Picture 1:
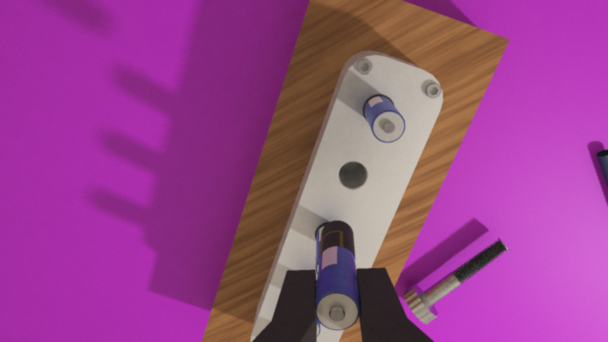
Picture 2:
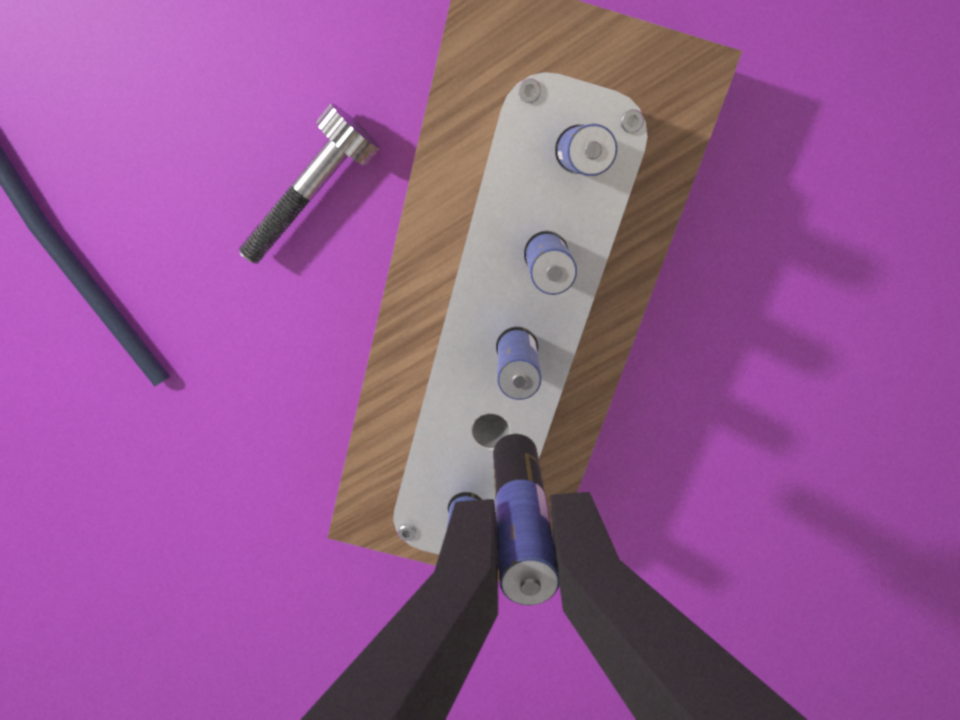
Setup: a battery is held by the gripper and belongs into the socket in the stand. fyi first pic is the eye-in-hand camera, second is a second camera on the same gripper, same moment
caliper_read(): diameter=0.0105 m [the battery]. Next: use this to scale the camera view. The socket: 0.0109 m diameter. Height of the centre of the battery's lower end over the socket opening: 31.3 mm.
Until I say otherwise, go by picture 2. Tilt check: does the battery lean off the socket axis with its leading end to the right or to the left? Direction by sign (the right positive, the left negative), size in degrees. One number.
-2

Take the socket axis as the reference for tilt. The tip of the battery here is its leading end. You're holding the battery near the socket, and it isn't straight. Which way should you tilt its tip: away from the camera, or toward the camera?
away

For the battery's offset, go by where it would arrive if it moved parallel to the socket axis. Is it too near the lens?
Yes

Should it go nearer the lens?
No

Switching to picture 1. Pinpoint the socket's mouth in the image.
[352, 175]

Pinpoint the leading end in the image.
[337, 234]

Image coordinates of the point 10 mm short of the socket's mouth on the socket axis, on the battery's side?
[354, 184]

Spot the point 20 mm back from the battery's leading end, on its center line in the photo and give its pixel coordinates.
[337, 263]

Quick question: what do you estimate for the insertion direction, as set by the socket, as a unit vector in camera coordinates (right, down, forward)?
[0.03, -0.32, 0.95]

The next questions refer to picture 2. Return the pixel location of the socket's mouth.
[490, 431]

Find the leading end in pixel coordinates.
[515, 452]

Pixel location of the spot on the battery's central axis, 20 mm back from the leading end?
[520, 501]

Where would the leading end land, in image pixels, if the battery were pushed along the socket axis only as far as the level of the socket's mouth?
[512, 401]

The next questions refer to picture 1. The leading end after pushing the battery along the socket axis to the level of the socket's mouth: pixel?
[334, 197]

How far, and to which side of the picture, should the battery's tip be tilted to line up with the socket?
2° to the left
